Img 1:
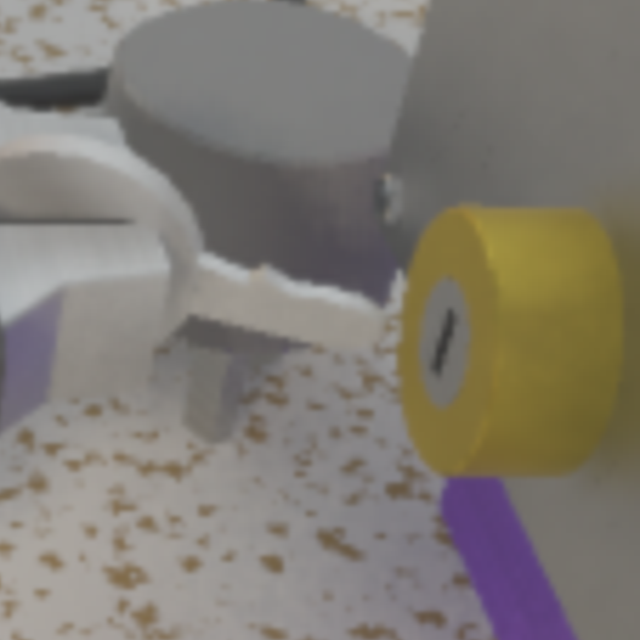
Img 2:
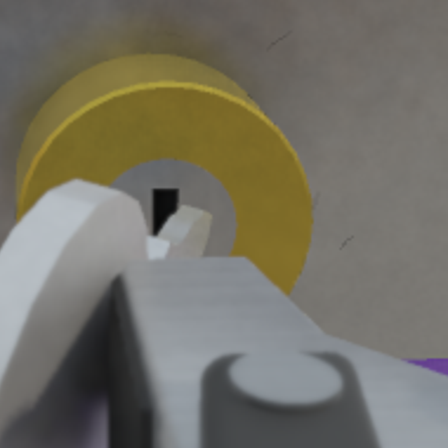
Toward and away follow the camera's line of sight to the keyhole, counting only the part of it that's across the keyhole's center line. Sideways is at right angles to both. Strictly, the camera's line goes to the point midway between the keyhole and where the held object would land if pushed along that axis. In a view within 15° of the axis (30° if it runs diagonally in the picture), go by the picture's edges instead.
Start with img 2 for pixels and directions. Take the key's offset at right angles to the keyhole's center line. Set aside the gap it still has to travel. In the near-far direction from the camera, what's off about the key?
It's too near the camera.
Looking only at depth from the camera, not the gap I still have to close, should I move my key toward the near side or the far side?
Toward the far side.
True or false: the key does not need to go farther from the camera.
False
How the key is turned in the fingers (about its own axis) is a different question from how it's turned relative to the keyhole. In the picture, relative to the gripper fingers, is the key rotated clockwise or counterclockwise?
It's rotated clockwise.
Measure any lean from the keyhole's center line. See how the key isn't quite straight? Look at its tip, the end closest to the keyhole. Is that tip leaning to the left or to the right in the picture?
Right
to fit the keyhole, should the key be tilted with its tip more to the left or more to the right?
left
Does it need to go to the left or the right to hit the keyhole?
left
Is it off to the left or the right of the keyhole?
right
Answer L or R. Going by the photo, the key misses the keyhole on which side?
R
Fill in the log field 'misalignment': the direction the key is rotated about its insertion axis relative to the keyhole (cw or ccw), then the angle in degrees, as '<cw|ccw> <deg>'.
cw 8.6
